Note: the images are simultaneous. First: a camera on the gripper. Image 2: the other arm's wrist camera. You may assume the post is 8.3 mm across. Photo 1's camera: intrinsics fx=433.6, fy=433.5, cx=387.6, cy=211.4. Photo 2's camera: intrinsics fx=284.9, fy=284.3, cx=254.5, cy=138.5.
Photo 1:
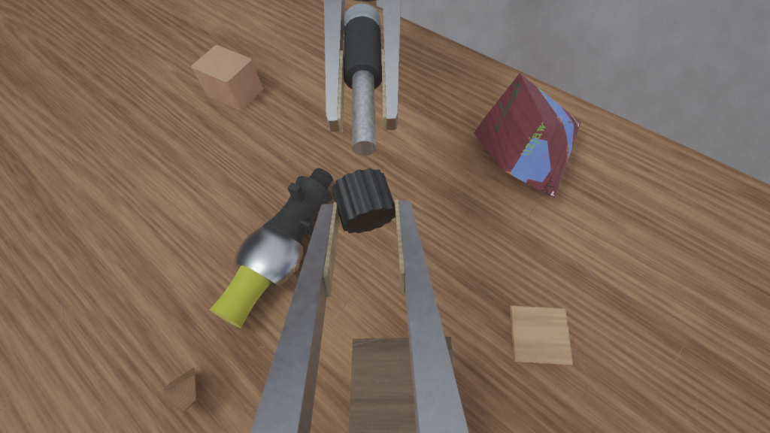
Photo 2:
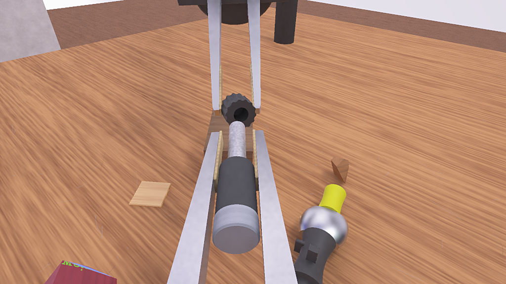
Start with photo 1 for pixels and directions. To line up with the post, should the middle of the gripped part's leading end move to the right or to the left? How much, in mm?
2.2 mm right
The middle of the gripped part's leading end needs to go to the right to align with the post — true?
yes
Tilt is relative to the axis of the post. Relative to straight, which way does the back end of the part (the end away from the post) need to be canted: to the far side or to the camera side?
Camera side
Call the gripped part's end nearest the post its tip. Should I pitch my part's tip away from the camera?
Yes.
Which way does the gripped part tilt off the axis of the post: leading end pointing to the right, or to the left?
left
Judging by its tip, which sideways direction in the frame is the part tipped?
Left
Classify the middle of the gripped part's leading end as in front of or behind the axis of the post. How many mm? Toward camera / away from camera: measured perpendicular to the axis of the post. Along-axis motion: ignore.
0.1 mm behind
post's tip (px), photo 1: [364, 148]
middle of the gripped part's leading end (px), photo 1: [358, 182]
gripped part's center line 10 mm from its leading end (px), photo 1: [366, 209]
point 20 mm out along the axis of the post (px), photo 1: [364, 197]
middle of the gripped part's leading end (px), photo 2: [241, 114]
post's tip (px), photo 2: [237, 128]
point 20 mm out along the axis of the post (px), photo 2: [237, 110]
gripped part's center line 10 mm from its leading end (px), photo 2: [236, 109]
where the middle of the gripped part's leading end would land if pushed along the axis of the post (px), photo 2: [241, 127]
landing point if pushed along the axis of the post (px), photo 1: [357, 148]
